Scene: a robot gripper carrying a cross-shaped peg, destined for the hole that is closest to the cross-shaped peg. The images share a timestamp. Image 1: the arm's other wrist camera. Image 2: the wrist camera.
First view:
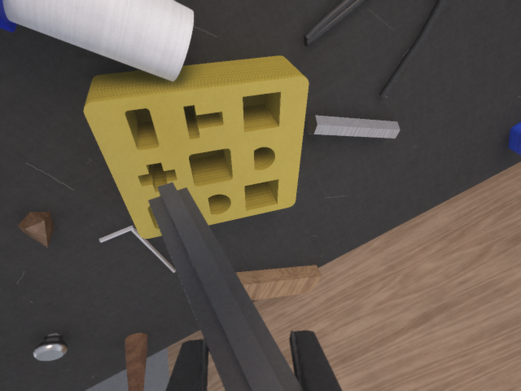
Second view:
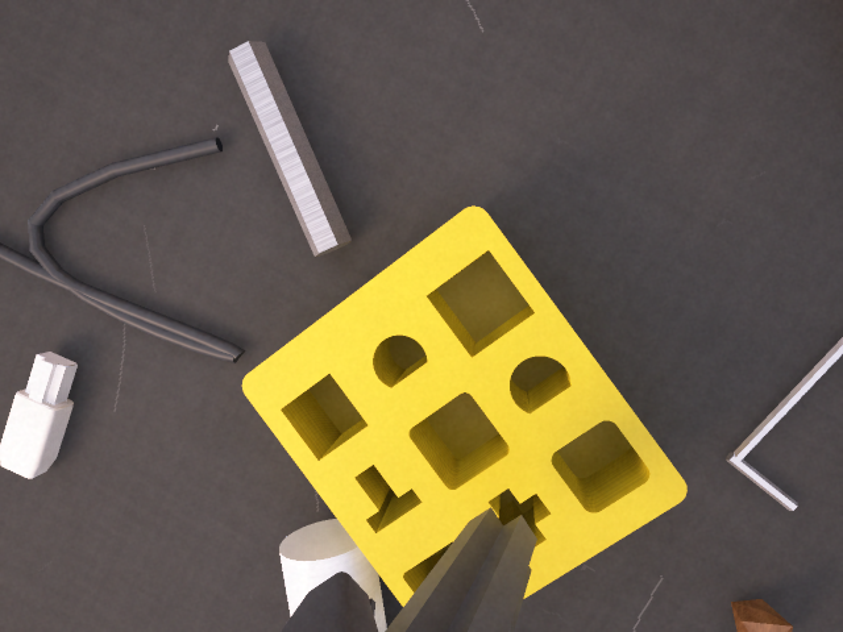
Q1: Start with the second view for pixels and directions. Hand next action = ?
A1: Swing the cross-shaped peg's tail end 8° right and 10° farther from the camera, pivoting on its tip. Shift the cross-shaped peg 5 mm right and 3 mm farther from the camera. Then slide it straight in.
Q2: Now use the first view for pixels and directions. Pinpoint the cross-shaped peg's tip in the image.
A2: (169, 198)
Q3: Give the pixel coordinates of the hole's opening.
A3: (158, 177)
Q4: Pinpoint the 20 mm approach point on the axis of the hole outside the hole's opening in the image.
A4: (160, 203)
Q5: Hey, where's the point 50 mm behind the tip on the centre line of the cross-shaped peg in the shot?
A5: (209, 281)
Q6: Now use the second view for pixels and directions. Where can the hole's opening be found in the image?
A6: (517, 520)
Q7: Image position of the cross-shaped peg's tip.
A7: (500, 545)
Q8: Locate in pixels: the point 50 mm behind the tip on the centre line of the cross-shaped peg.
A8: (461, 622)
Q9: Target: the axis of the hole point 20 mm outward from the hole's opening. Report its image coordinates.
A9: (518, 553)
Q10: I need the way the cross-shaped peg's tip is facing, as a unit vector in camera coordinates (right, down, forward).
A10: [0.26, 0.06, 0.96]
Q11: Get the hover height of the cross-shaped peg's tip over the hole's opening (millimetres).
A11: 21 mm
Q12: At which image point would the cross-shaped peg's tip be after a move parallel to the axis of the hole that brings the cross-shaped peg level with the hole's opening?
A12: (500, 511)
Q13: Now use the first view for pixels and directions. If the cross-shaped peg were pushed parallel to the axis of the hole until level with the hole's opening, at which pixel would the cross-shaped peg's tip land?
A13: (166, 172)
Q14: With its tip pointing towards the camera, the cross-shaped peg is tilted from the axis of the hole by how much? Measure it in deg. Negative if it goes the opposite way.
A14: -2
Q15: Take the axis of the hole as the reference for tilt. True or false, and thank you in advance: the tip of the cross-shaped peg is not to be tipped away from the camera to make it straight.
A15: True
